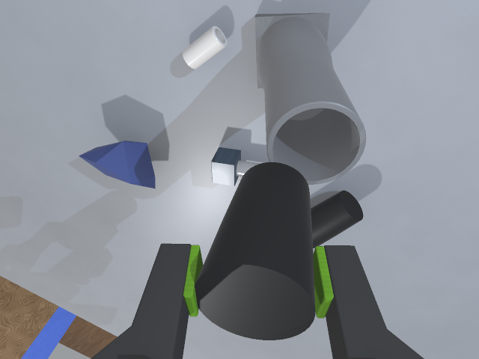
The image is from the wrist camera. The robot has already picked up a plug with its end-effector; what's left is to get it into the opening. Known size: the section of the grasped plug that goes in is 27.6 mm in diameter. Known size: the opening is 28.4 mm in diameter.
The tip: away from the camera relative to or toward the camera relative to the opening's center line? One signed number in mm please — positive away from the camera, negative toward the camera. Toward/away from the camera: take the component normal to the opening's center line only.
13.6
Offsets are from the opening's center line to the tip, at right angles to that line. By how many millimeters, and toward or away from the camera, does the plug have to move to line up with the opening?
13.6 mm toward the camera.
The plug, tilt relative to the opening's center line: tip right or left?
right
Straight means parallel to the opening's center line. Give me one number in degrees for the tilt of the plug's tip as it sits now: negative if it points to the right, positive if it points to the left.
-8°
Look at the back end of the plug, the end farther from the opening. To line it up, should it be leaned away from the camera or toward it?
Away
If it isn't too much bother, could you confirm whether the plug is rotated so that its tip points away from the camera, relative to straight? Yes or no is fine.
Yes
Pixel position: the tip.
[273, 192]
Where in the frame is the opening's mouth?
[315, 147]
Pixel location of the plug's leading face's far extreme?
[278, 219]
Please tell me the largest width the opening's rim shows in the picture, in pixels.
89
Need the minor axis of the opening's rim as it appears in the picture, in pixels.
71
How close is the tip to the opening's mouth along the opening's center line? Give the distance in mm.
3.6 mm
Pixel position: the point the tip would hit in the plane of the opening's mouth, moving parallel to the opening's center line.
[273, 185]
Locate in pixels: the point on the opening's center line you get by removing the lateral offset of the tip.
[317, 153]
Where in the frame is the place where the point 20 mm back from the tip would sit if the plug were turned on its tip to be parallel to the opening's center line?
[276, 235]
